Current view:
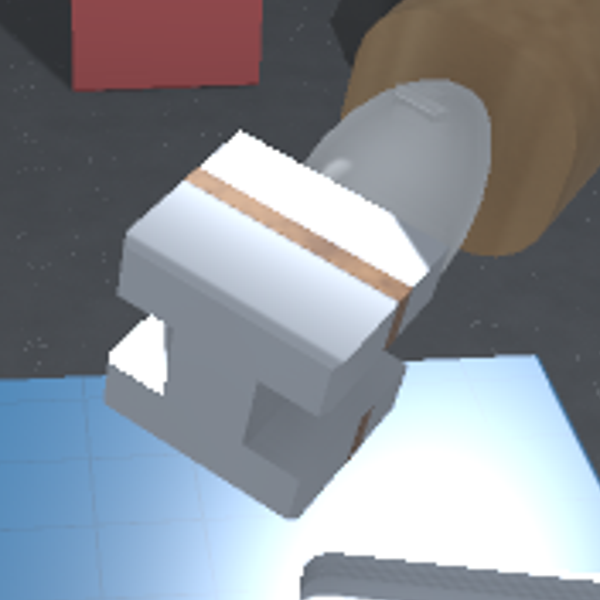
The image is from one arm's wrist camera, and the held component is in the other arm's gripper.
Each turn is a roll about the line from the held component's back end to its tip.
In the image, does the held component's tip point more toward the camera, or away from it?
Toward
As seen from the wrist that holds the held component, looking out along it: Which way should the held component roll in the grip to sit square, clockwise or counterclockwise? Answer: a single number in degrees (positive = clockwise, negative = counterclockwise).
20
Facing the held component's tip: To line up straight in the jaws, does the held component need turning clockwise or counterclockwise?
Counterclockwise
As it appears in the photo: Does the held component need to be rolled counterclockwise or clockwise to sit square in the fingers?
Counterclockwise
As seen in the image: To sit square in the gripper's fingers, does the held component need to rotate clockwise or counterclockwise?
Counterclockwise
